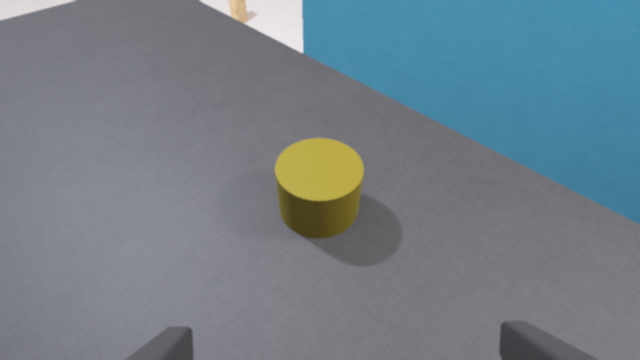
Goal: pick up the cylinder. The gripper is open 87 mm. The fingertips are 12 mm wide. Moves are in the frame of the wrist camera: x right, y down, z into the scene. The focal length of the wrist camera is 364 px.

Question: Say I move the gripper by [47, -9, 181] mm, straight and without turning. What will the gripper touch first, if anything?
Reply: The cylinder
